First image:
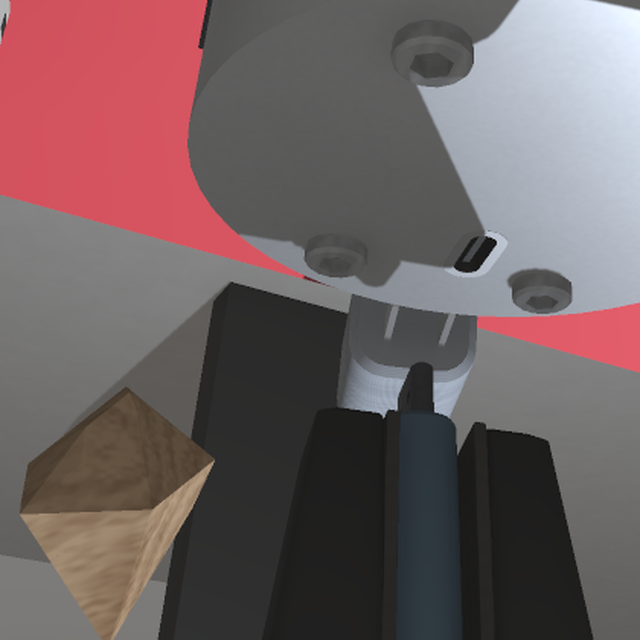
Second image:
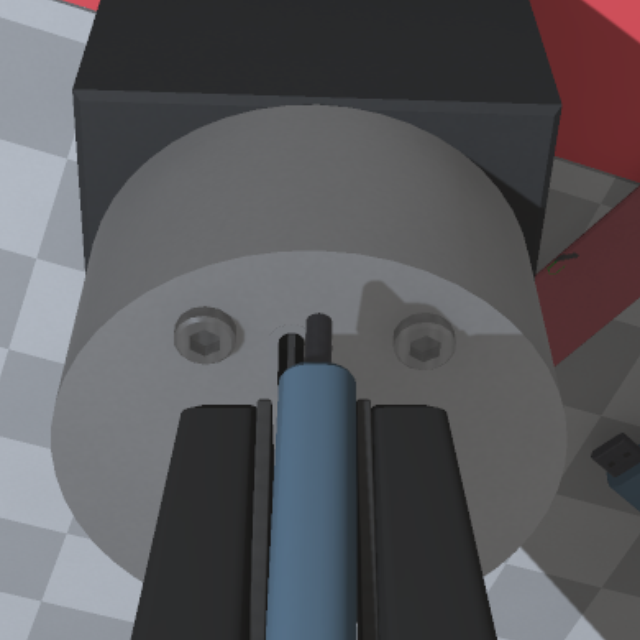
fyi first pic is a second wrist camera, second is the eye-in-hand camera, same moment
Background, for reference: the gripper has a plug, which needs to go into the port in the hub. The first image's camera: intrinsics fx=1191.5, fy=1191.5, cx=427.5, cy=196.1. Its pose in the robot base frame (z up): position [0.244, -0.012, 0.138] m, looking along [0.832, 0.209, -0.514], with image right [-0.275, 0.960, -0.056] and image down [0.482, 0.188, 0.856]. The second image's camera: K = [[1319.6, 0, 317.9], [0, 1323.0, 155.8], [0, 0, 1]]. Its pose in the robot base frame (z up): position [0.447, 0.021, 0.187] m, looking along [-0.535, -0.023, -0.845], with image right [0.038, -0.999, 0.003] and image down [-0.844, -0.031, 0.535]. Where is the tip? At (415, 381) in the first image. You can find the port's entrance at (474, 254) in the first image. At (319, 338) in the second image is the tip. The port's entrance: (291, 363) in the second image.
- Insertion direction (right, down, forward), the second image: [0.00, -0.54, 0.84]
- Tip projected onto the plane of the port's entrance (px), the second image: (318, 274)
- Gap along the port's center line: 10.2 mm
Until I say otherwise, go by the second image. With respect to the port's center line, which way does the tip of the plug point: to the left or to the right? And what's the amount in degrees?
1° right
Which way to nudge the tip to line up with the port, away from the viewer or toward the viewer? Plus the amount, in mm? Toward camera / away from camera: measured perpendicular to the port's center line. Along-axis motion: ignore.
12.1 mm away
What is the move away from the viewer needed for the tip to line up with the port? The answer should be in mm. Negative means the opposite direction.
12.1
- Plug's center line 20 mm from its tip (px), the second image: (314, 520)
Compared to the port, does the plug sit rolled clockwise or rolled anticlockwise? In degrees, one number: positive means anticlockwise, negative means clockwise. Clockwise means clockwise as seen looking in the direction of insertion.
2
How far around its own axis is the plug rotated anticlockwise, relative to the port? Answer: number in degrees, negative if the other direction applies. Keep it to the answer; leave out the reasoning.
2
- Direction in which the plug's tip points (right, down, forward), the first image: [-0.01, -0.75, 0.66]
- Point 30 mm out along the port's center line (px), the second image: (286, 586)
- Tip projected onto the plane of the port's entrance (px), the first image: (420, 297)
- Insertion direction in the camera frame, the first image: [0.06, -0.86, 0.51]
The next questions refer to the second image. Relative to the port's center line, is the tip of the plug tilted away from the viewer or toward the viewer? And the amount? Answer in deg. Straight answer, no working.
11° toward
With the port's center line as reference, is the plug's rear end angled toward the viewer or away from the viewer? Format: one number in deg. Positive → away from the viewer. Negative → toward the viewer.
11
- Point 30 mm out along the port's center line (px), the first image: (463, 536)
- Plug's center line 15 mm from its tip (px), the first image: (416, 506)
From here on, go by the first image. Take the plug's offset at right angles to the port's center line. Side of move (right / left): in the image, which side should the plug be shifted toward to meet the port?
Right
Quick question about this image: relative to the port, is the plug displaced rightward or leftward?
It's displaced leftward.
